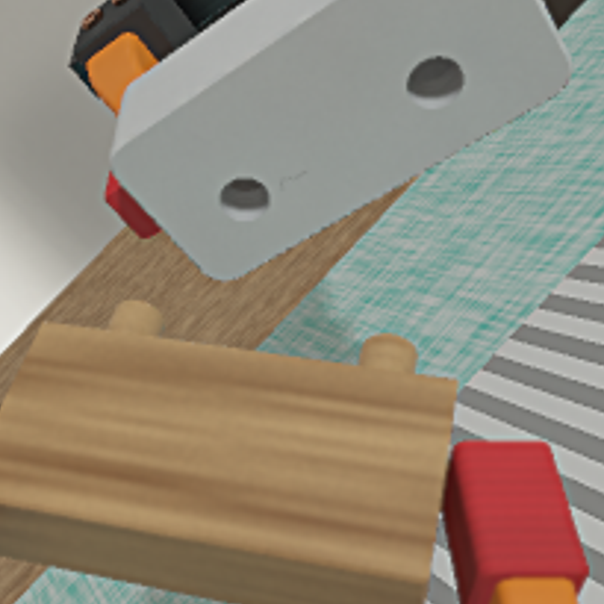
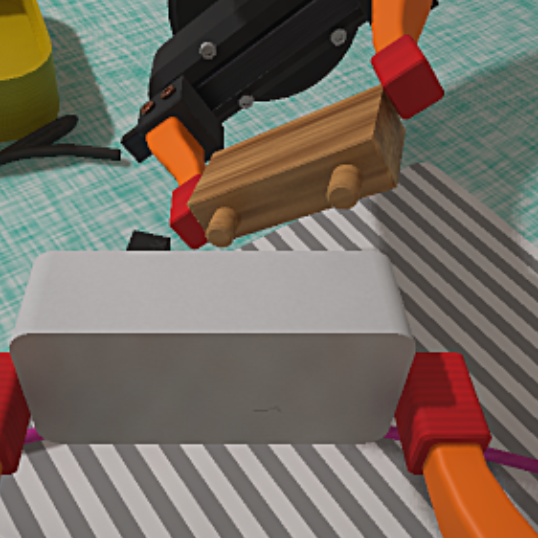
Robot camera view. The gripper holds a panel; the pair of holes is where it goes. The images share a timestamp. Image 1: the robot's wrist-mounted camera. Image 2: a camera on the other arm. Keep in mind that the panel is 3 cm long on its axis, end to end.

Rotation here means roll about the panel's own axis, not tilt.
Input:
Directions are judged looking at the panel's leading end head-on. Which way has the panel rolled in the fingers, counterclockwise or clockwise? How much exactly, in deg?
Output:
clockwise, 6°
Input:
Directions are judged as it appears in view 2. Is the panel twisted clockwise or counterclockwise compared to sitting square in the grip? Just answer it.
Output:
clockwise
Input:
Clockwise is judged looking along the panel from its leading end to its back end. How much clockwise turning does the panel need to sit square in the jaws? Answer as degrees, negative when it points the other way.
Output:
-6
